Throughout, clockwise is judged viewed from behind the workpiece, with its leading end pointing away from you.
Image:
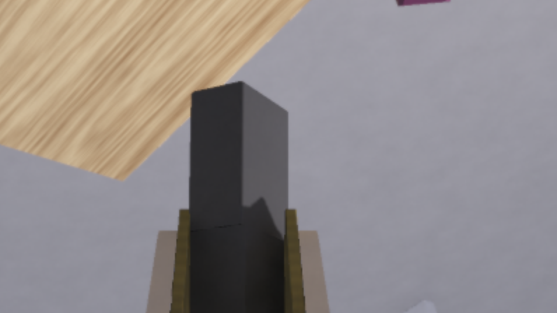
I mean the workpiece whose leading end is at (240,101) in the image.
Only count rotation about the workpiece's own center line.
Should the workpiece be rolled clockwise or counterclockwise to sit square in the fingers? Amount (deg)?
31° clockwise
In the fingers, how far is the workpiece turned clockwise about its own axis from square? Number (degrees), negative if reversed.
-31
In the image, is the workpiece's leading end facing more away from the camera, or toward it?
away
